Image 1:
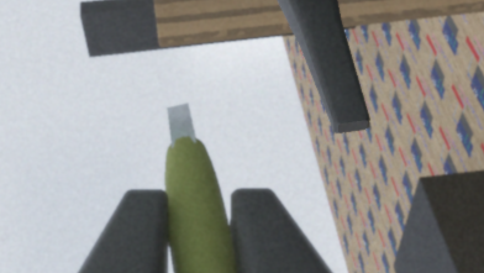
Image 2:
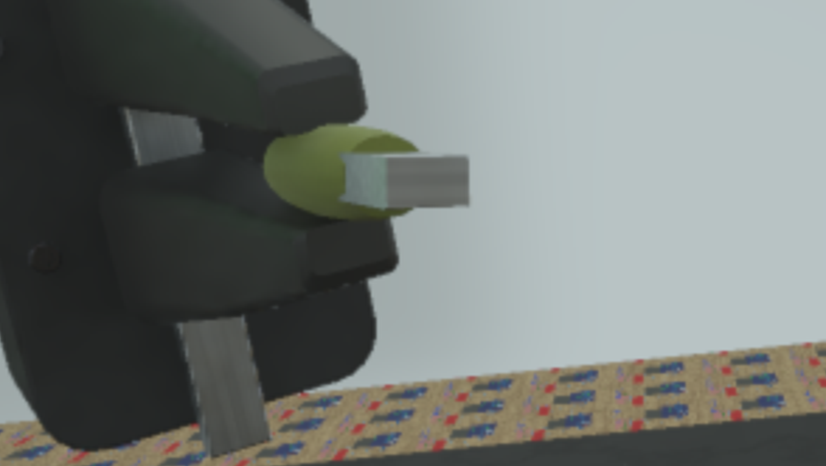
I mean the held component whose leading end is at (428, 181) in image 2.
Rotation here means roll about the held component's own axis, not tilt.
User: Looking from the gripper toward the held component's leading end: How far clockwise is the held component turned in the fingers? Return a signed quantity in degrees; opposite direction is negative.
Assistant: -11.5

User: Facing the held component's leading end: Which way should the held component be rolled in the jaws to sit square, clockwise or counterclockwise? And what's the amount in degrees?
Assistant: Counterclockwise, 11.5°
